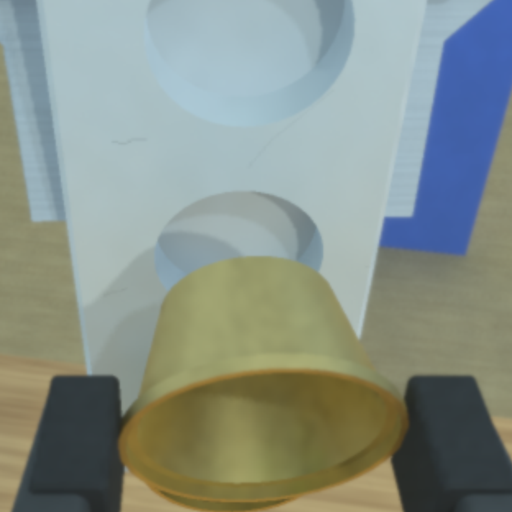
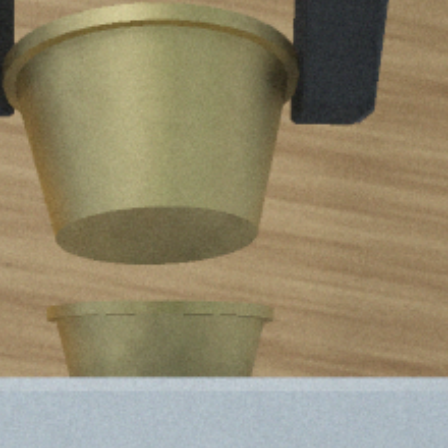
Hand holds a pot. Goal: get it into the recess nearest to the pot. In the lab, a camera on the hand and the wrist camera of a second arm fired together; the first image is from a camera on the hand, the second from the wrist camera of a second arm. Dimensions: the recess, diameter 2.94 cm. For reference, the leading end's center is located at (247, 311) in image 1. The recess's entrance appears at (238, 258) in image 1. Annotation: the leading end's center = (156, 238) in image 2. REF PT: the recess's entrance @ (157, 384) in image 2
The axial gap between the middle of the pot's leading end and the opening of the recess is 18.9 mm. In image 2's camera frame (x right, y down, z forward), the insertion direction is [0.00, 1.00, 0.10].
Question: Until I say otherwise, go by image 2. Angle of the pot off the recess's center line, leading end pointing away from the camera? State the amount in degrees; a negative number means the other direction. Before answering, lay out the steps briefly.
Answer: Leading end at (156, 238)
20 mm back along its center line: (151, 87)
If it were straight, that would be at (156, 79)
The difference has a component of 6.2 px away from the camera
At about 2.0 px/mm, that's 6.2 / 2.0 = 3.1 mm
Its back end leans asin(3.1 / 20) = 9° that way, so its leading end points toward the camera
Answer: -9

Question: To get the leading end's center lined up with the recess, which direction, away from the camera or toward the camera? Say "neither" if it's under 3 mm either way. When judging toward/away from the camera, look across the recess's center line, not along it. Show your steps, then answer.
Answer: Image 2: leading end at (156, 238), recess at (157, 384)
Image 1: leading end at (247, 311), recess at (238, 258)
Let g be the gap along the axis, d the offset away from image 2's camera, and s the offset to the right in image 2
s ≈ 0.0 mm
In image 2 it looks 19.0 mm out along the axis: 1.0 g - 0.01 d = 19.0
In image 1 it looks 8.0 mm out along the axis: 0.67 g + 0.74 d - 0.07 s = 8.0
Solving: g = 18.9 mm, d = -6.3 mm
Answer: away

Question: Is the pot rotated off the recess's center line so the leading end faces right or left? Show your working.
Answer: Leading end at (156, 238)
20 mm back along its center line: (151, 87)
If it were straight, that would be at (156, 79)
The difference has a component of 5.0 px left
At about 7.71 px/mm, that's 5.0 / 7.71 = 0.6 mm
Its back end leans asin(0.6 / 20) = 2° that way, so its leading end points right
Answer: right
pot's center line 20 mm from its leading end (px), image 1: (261, 431)
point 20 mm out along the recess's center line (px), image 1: (246, 344)
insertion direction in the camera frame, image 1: [-0.02, -0.66, 0.75]
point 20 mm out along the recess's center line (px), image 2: (156, 236)
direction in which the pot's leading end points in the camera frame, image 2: [0.03, 1.00, -0.05]
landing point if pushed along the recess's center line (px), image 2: (156, 384)
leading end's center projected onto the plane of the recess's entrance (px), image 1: (239, 230)

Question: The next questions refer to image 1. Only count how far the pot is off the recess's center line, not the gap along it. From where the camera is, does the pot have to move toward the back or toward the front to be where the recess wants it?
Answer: back

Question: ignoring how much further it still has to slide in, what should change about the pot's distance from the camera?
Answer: make it farther

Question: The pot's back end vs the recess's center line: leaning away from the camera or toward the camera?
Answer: away

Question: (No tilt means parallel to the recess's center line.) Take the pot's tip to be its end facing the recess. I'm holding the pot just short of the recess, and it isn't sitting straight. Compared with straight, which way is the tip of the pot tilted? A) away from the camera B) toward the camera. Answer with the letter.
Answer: B
